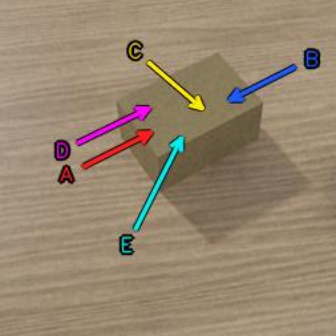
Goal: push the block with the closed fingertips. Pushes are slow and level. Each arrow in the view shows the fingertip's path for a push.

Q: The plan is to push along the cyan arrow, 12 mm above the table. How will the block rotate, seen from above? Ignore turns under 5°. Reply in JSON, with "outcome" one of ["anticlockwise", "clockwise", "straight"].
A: {"outcome": "straight"}
